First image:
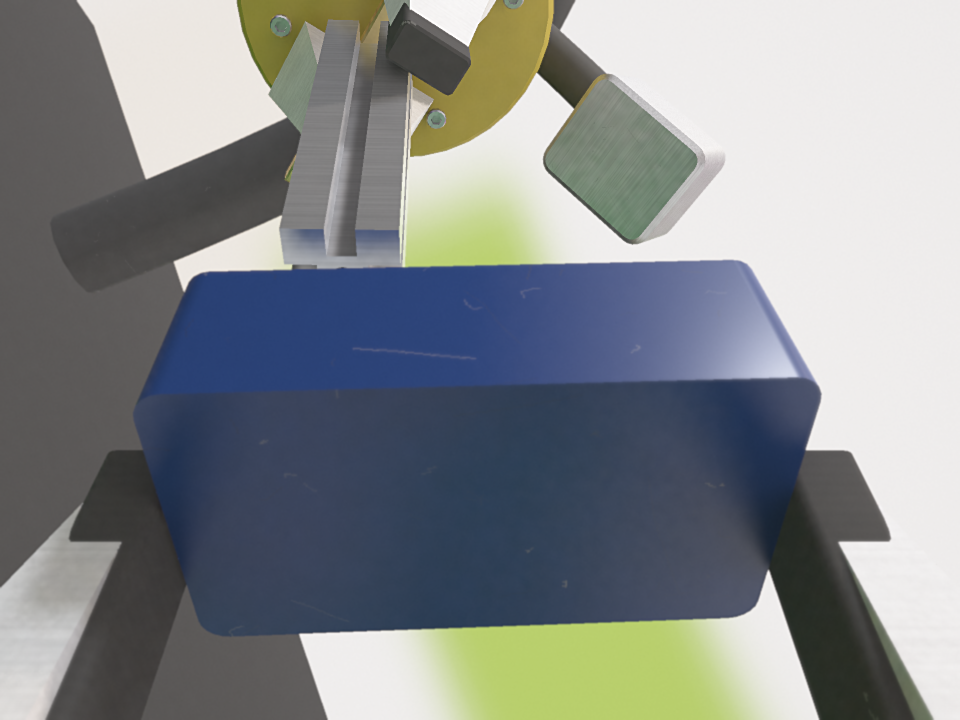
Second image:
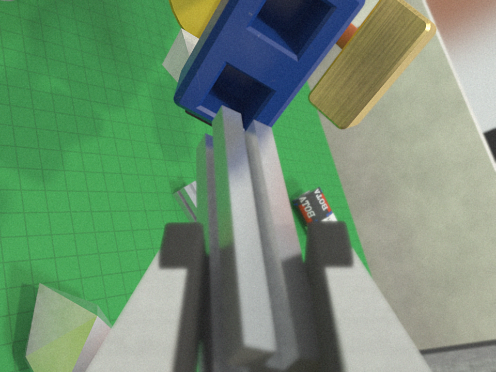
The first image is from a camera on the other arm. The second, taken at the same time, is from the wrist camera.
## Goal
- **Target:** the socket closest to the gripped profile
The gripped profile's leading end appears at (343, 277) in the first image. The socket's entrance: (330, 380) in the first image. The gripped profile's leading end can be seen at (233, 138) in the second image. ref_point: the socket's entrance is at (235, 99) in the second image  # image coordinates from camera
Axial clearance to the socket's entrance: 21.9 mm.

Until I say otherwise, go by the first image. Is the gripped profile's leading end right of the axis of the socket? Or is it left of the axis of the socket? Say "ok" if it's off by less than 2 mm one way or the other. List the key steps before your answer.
Leading end at (343, 277), socket at (330, 380)
Gap along the axis ≈ 21.9 mm
Pushed straight in, it lands at (327, 380)
Its miss has a component of 3.2 px left
Scale that way ≈ 9.15 px/mm
Offset = 3.2 / 9.15 = 0.3 mm
=> ok
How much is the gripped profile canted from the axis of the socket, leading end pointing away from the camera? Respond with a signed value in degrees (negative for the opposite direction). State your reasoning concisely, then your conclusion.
Leading end at (343, 277)
50 mm back along its center line: (366, 100)
If it were straight, that would be at (367, 128)
The difference has a component of 28.2 px closer to the camera
At about 5.47 px/mm, that's 28.2 / 5.47 = 5.2 mm
Its rear end leans asin(5.2 / 50) = 6° that way, so its leading end points farther from the camera
=> 6
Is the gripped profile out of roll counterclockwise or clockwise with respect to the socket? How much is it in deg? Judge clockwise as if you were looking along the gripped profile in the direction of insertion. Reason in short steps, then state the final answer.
Across its leading end, its midline runs from (285, 276) to (400, 277)
Matched to the socket, that would run from (286, 278) to (400, 275)
So it's rolled about 2° counterclockwise
=> Counterclockwise, 2°
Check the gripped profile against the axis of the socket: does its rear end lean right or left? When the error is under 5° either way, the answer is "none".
none
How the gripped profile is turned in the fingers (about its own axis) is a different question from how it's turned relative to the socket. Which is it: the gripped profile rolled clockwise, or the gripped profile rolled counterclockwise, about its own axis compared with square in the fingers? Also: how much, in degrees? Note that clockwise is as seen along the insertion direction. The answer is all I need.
Clockwise, 31°
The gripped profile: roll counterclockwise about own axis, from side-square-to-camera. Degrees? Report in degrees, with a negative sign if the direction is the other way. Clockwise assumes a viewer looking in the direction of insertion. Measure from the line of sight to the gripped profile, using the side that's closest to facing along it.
-10
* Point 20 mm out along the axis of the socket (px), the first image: (345, 284)
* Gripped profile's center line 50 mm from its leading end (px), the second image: (251, 292)
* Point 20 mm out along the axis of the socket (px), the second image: (234, 133)
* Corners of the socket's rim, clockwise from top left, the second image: (226, 65), (272, 92), (244, 130), (200, 107)
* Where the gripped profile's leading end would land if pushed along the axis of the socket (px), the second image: (235, 100)
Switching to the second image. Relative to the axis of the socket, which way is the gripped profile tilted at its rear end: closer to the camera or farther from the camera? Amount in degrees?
Farther, 3°
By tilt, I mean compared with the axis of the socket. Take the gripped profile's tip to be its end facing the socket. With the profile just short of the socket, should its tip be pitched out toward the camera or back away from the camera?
Back away from the camera
